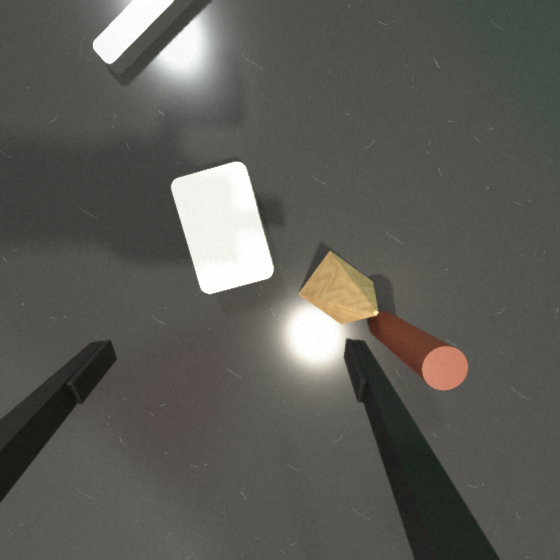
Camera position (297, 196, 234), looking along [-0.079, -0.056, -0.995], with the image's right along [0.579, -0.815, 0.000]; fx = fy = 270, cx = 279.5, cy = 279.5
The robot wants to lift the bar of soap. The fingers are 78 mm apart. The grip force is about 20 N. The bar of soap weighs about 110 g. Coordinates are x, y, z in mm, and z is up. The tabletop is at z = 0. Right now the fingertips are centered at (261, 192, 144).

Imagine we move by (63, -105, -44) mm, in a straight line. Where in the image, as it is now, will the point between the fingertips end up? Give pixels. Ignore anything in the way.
(487, 336)

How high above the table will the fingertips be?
101 mm

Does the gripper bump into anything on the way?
No

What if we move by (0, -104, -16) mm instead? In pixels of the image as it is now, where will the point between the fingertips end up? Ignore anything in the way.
(441, 475)

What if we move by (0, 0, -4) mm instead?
(231, 344)

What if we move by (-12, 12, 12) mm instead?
(165, 373)

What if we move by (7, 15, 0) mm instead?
(203, 304)
